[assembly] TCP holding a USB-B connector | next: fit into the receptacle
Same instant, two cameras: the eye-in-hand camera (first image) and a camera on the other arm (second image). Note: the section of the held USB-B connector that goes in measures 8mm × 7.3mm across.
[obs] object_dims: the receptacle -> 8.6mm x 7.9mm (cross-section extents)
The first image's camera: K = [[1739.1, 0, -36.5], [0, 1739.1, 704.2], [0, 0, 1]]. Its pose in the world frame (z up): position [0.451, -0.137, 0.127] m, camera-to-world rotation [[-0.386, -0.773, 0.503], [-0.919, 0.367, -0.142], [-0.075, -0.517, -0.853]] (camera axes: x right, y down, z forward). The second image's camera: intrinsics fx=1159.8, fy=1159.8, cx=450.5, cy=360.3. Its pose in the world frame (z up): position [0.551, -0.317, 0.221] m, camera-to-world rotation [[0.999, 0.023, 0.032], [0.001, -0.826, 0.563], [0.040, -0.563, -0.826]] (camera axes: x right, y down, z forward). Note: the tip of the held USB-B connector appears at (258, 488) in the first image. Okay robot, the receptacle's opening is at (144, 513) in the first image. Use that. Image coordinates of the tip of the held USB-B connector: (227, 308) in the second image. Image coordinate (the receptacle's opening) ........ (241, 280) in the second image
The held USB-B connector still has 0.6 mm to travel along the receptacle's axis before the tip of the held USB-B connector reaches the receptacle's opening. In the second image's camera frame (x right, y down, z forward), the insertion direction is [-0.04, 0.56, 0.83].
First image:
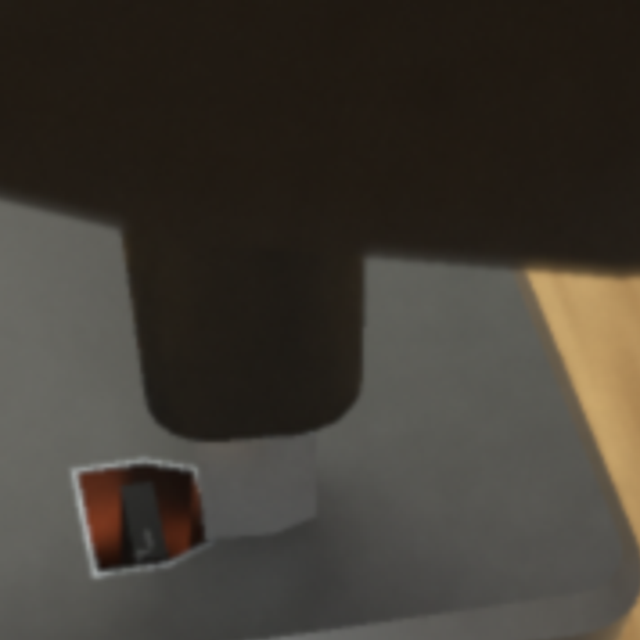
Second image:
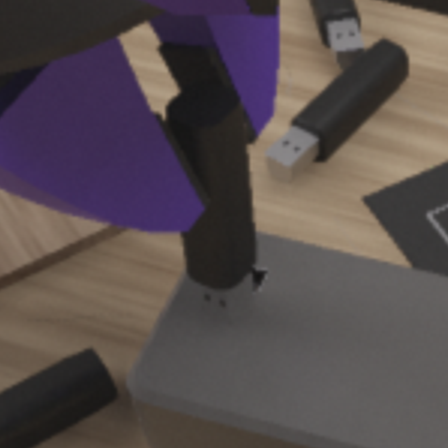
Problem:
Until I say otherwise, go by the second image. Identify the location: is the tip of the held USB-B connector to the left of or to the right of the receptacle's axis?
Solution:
Left
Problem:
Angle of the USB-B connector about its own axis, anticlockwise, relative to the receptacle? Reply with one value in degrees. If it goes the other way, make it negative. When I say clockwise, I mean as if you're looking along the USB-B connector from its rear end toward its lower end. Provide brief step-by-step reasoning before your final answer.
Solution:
Across its lower end, its midline runs from (210, 301) to (245, 315)
Matched to the receptacle, that would run from (209, 303) to (246, 313)
So it's rolled about 10° clockwise
Final answer: -10
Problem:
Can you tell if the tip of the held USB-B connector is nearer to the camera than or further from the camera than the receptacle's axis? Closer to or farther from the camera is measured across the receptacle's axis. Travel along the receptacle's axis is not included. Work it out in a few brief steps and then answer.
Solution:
The second image: lower end at (227, 308), receptacle at (241, 280)
The first image: lower end at (258, 488), receptacle at (144, 513)
Let g be the gap along the axis, d the offset away from the second image's camera, and s the offset to the right in the second image
s ≈ -3.7 mm
In the second image it looks -5.0 mm out along the axis: 0.63 g + 0.78 d + 0.01 s = -5.0
In the first image it looks 1.8 mm out along the axis: 0.61 g - 0.52 d + 0.6 s = 1.8
Solving: g = 0.7 mm, d = -6.9 mm
Final answer: Nearer
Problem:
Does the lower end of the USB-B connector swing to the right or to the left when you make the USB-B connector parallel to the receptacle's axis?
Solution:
Right
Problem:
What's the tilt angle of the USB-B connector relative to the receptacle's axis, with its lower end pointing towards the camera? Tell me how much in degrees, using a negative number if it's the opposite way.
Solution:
+6
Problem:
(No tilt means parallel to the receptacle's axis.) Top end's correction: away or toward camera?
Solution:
toward
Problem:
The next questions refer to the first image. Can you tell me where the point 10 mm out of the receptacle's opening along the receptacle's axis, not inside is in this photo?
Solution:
(146, 415)
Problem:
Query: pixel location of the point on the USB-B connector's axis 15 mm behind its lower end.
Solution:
(249, 337)
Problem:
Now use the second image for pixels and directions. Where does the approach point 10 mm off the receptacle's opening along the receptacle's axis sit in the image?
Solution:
(235, 249)
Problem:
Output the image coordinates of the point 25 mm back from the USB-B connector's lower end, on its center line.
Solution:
(216, 216)
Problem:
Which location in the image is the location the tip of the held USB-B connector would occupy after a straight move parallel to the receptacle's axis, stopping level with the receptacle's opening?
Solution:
(228, 310)
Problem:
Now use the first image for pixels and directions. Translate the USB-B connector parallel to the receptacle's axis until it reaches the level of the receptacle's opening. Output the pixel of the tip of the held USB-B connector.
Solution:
(258, 493)
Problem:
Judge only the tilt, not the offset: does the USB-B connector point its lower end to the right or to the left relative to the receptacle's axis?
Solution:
Right
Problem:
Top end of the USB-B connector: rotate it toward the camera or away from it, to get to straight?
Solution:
Away
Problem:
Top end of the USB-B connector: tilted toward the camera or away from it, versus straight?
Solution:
Toward
